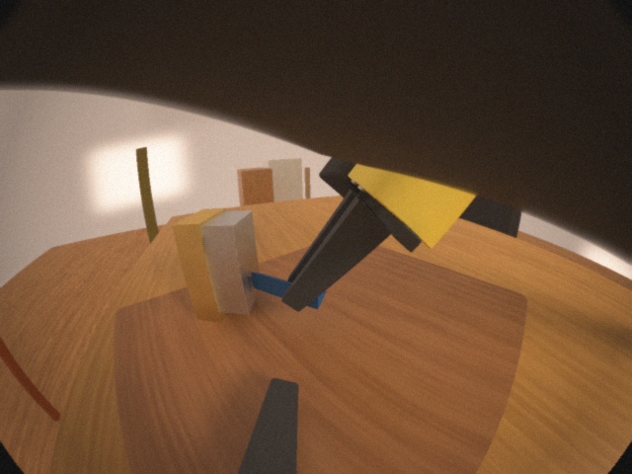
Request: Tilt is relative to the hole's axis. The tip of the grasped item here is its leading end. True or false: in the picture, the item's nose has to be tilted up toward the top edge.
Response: False

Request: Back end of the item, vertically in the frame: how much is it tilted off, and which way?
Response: 12.9°, down

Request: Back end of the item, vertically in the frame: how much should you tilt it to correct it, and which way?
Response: 12.9°, up

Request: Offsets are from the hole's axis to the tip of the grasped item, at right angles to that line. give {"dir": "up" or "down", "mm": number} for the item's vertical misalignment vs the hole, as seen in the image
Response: {"dir": "up", "mm": 3.8}

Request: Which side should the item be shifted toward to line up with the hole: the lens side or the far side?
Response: the lens side

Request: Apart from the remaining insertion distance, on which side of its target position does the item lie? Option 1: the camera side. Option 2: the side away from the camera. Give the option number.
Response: 2

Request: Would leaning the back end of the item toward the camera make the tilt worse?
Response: Yes

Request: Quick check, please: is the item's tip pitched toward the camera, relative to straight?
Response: No
